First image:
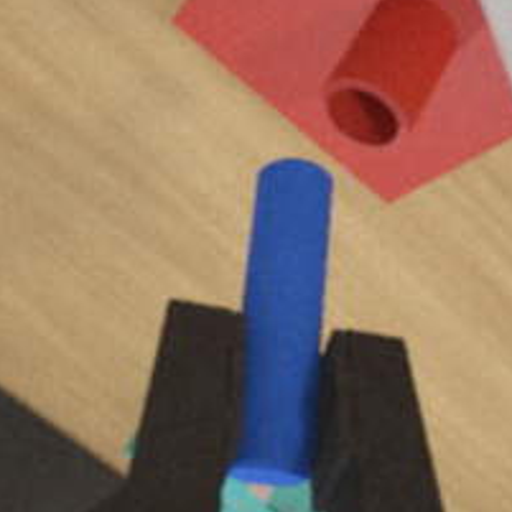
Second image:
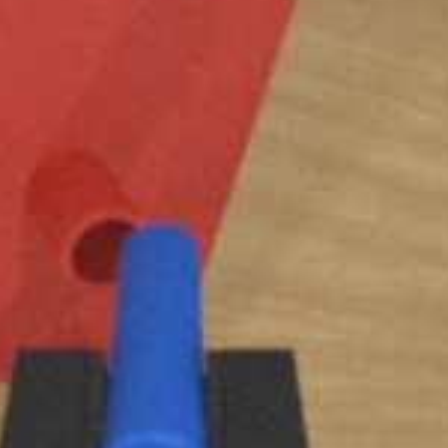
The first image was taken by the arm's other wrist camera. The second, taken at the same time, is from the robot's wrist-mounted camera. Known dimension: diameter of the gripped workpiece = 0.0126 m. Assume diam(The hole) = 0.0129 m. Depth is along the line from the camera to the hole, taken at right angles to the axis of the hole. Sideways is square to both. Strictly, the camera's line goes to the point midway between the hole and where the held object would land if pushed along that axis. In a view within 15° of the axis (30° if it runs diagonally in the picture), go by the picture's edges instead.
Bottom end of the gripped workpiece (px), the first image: (295, 175)
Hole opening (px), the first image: (362, 117)
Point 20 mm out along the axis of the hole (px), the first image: (310, 205)
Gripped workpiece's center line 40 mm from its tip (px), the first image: (272, 414)
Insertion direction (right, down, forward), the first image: [0.44, -0.74, 0.50]
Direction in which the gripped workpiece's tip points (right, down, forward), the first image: [0.09, -0.88, 0.46]
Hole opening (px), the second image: (107, 251)
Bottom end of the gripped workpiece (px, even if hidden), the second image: (159, 254)
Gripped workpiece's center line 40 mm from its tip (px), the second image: (154, 425)
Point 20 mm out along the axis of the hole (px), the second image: (149, 317)
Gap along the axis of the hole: 12.5 mm
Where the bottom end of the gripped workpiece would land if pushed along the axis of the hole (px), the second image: (133, 216)
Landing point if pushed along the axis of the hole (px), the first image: (327, 123)
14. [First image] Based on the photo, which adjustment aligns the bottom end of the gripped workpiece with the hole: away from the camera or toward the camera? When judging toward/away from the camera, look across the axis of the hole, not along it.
Toward
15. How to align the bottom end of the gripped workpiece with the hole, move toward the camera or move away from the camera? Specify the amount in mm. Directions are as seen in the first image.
Toward, 6.1 mm
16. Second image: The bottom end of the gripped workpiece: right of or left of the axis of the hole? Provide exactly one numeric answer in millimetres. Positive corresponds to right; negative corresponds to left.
6.9
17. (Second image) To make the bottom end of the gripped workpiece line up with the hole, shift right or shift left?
Left
